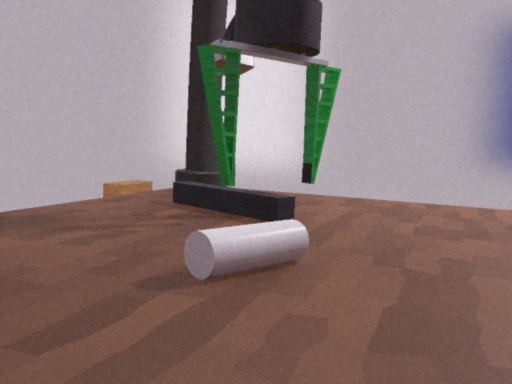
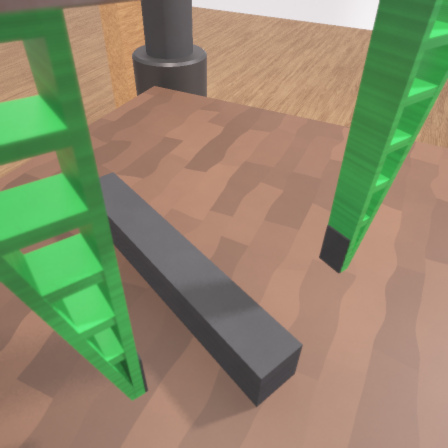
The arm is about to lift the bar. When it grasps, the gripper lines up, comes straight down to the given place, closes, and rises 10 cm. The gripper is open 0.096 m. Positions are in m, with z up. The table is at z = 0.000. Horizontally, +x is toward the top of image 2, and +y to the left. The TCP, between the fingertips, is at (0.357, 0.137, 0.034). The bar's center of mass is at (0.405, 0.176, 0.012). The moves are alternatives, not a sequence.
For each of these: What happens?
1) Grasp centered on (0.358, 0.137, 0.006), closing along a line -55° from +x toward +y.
It's held firmly, and lifts cleanly.
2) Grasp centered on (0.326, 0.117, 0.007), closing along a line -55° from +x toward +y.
The fingers miss it, and close on air.
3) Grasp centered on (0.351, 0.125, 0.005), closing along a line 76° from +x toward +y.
It slips out as the fingers close.
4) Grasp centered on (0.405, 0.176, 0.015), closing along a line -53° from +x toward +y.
It's held firmly, and lifts cleanly.
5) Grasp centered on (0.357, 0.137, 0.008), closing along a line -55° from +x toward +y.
It's held firmly, and lifts cleanly.
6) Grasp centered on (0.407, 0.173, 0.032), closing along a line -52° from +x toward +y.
The fingers miss it, and close on air.
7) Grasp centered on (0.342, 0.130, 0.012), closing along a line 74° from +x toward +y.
A finger catches its edge, and pushes it aside.
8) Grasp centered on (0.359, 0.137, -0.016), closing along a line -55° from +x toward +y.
A finger hits the table on the way in.
